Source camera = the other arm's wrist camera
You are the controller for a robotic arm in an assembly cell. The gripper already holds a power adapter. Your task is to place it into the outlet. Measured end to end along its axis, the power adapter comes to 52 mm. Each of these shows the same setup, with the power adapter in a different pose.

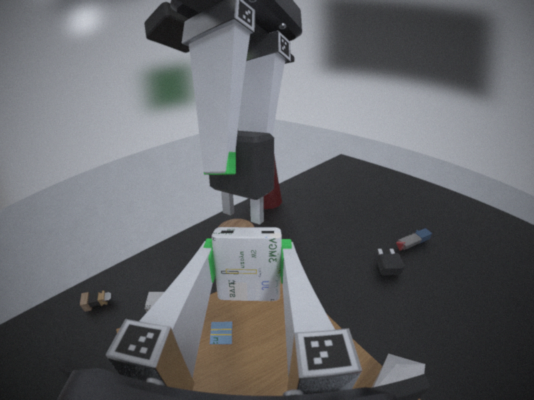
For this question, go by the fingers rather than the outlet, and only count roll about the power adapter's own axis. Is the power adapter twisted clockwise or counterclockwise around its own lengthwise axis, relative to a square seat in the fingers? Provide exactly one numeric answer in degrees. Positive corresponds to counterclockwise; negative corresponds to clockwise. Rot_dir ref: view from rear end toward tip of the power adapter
1
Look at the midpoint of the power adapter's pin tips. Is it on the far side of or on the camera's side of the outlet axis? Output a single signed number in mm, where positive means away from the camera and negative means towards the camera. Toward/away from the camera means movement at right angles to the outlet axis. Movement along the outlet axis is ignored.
20.6
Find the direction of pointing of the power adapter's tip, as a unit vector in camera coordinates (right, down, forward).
[0.00, 0.91, 0.41]

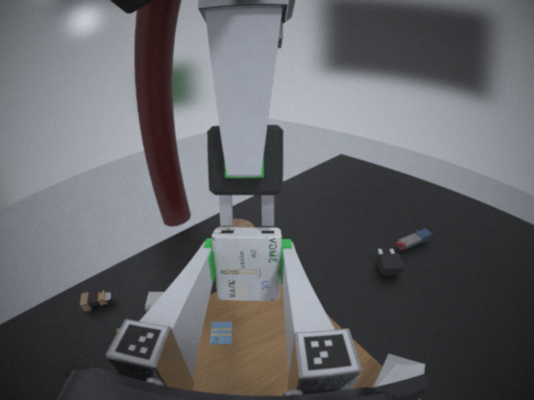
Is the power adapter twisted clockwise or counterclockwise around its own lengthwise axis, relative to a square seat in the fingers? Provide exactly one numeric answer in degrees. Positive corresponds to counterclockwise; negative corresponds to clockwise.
0
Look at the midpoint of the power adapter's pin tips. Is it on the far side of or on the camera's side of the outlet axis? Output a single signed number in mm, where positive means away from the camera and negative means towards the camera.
0.0
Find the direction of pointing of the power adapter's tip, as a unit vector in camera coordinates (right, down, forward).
[0.00, 0.97, 0.24]
